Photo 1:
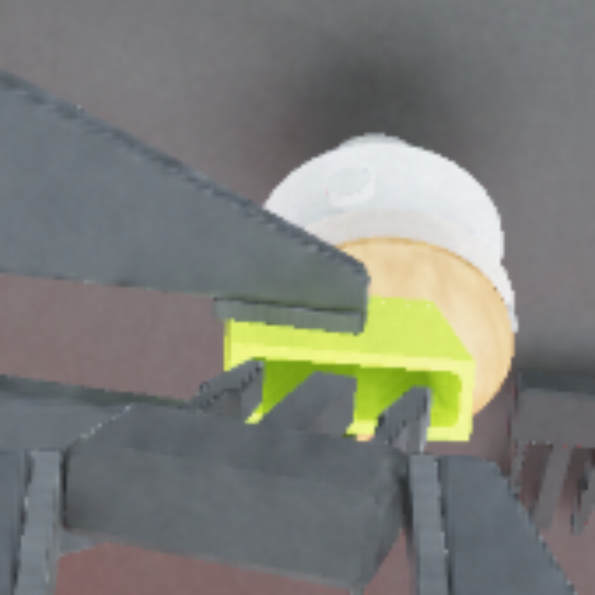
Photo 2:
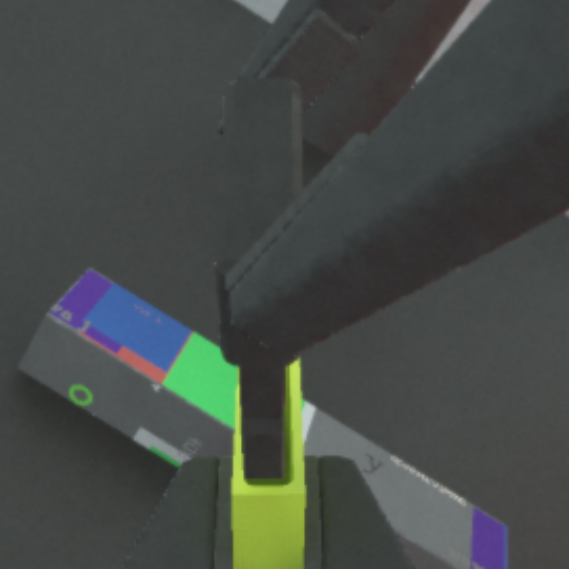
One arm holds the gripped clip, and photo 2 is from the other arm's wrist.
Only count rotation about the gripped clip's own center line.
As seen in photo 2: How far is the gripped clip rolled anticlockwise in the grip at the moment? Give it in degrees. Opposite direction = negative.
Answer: -5
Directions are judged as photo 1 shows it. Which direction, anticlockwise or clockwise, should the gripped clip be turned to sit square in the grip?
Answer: anticlockwise
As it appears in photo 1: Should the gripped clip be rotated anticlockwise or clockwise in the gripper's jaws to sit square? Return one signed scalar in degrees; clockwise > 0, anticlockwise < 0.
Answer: -5
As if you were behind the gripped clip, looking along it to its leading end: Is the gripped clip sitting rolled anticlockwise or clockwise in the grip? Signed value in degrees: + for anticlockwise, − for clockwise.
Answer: -5
